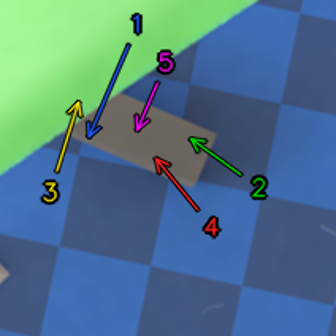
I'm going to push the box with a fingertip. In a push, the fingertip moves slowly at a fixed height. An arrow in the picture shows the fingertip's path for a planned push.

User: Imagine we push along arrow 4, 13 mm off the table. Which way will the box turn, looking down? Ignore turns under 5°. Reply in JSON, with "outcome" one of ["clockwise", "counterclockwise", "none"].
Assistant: {"outcome": "counterclockwise"}
